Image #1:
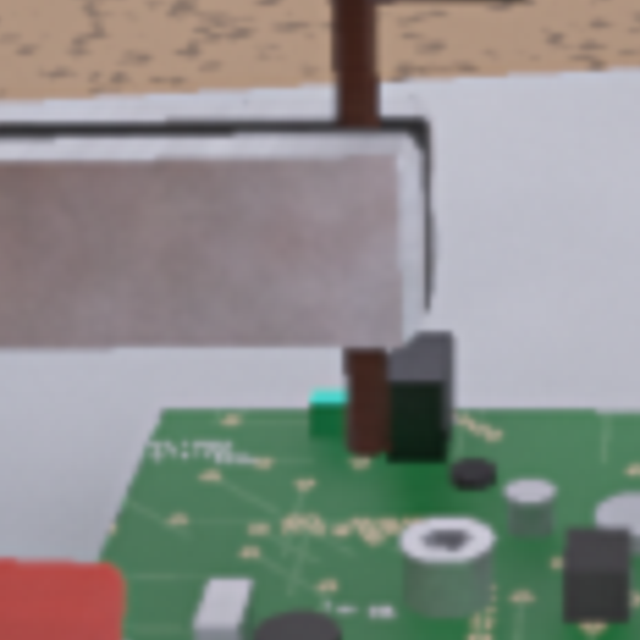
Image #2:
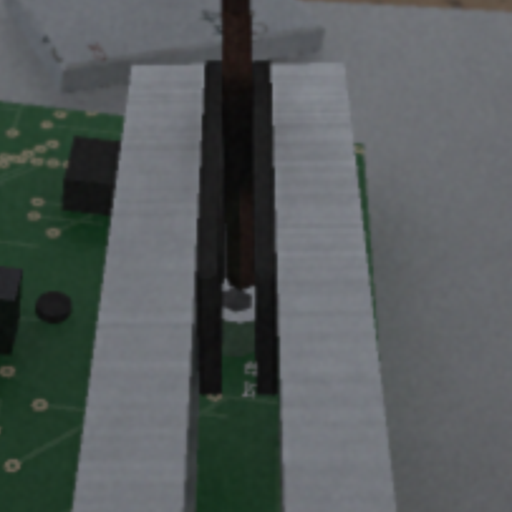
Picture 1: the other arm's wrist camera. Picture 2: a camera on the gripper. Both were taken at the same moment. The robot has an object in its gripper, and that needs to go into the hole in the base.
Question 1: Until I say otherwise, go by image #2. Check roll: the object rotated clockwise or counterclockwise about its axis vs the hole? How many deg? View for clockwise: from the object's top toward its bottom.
Unclear from this view: probably between 11.0 degrees clockwise and 18.0 degrees counterclockwise. I'd look again from closer, or from another side.
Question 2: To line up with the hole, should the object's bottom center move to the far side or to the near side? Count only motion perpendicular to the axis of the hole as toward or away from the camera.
far side
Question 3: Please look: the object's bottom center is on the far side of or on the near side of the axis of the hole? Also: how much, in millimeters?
near side, 6.0 mm
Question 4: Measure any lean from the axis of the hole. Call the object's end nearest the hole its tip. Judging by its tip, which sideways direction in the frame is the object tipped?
Right
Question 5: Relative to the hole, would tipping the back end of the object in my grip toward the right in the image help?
Yes
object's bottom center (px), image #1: (368, 452)
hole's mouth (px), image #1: (446, 539)
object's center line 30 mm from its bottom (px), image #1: (355, 71)
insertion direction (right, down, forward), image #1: [0.05, 0.88, 0.48]
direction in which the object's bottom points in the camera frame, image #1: [0.03, 0.93, 0.36]
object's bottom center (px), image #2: (241, 282)
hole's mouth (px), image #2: (235, 299)
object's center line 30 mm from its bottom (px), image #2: (237, 50)
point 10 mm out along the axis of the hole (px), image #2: (245, 231)
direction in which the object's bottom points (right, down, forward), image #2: [0.02, 0.90, 0.43]
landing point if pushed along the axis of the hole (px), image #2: (233, 335)
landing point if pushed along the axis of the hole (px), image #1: (373, 538)
